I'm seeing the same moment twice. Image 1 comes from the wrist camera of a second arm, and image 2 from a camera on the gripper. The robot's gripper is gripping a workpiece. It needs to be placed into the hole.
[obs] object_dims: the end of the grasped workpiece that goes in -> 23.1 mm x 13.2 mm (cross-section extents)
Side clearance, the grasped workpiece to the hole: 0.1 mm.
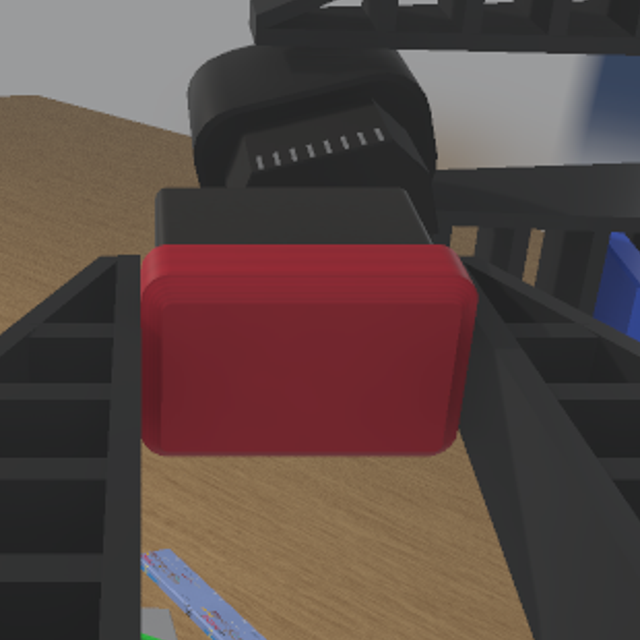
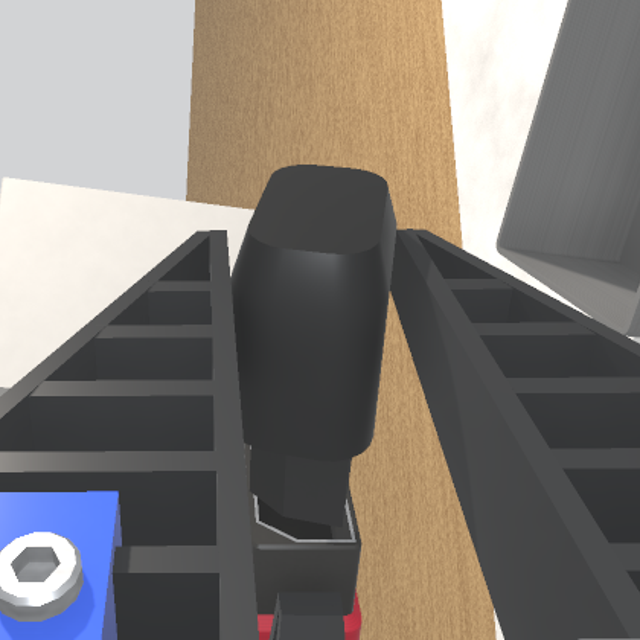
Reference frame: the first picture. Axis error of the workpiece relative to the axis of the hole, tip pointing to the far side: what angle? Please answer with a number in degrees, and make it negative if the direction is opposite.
1
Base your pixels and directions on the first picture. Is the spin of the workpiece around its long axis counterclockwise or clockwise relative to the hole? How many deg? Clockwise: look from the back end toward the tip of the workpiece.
Clockwise, 15°
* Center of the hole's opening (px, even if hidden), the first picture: (277, 255)
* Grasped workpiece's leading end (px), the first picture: (332, 207)
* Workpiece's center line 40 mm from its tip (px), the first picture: (291, 89)
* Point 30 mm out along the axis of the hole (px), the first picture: (252, 150)
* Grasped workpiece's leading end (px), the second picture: (304, 460)
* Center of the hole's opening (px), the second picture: (298, 481)
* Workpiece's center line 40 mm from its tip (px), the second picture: (320, 213)
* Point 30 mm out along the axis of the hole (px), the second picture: (310, 324)
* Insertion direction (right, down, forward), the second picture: [0.00, 0.89, 0.46]
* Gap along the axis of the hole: 11.3 mm
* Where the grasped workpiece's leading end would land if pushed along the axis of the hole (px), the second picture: (300, 517)
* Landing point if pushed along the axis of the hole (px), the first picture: (348, 252)
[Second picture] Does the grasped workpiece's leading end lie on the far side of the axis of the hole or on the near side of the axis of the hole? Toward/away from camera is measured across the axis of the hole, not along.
Near side
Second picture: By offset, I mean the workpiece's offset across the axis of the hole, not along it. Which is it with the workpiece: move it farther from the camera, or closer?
Move it farther from the camera, 7.5 mm.
